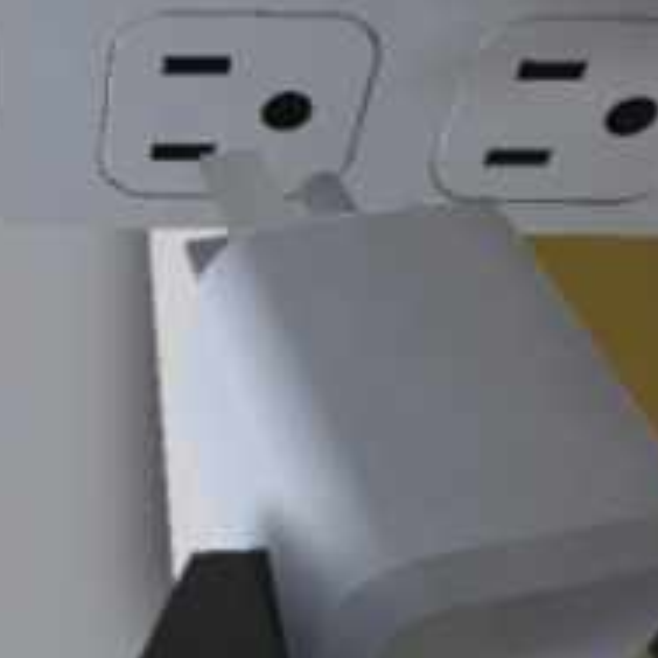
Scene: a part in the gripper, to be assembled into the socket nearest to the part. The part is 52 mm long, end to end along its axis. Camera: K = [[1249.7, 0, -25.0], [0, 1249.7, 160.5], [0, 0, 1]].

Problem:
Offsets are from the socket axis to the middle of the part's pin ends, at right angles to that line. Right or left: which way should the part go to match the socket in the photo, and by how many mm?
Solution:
Left, 1 mm
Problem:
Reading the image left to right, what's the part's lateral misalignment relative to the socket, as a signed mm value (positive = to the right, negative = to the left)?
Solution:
+1 mm
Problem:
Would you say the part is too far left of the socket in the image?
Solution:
No
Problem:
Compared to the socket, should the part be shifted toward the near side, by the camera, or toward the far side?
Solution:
Toward the near side, 1 mm.
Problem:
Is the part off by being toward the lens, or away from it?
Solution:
Away from the lens, 1 mm.
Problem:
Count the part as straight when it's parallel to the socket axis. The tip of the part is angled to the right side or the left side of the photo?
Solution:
It is angled to the left side.
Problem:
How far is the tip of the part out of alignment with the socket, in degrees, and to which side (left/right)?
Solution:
10 degrees, left
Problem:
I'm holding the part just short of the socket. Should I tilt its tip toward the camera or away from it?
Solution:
Away from the camera.
